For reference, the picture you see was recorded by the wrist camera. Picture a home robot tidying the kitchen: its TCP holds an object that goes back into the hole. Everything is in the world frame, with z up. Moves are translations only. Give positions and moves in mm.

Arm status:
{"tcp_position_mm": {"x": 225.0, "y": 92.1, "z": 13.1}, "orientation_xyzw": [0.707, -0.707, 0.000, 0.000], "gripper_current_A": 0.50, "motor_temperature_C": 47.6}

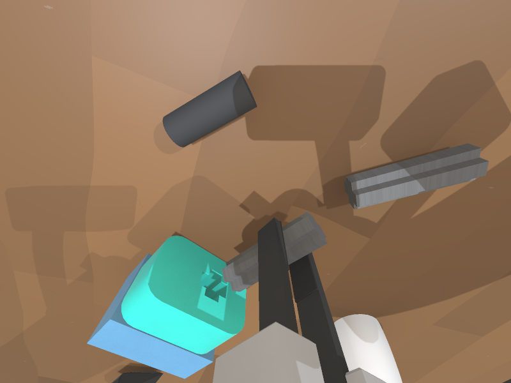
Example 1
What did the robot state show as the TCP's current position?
{"x": 225.0, "y": 92.1, "z": 13.1}
